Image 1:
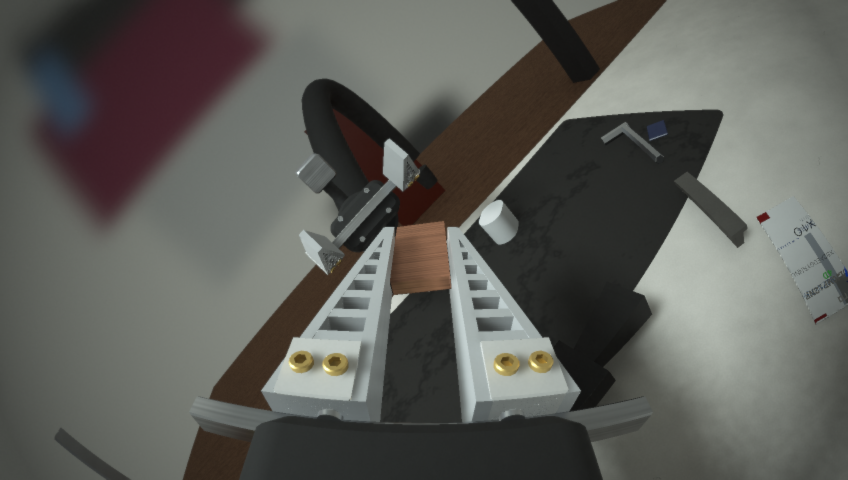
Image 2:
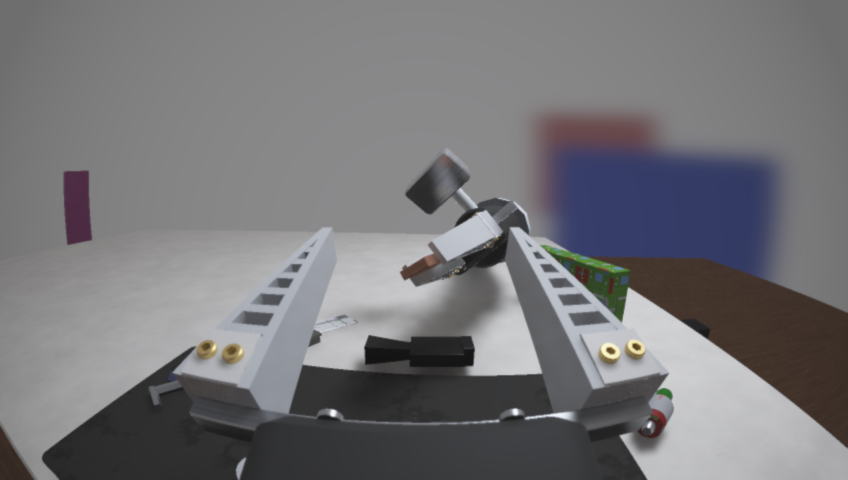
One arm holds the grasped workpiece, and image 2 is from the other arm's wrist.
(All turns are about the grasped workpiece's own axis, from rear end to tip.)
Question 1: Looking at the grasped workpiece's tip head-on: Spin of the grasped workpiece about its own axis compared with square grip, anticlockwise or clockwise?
clockwise
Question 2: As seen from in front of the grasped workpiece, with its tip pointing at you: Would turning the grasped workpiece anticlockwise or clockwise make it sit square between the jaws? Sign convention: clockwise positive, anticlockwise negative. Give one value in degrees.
-9
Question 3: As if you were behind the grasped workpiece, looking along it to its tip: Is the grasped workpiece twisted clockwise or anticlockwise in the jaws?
anticlockwise
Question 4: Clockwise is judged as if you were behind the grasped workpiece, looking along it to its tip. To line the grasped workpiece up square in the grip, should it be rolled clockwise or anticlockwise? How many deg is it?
9° clockwise
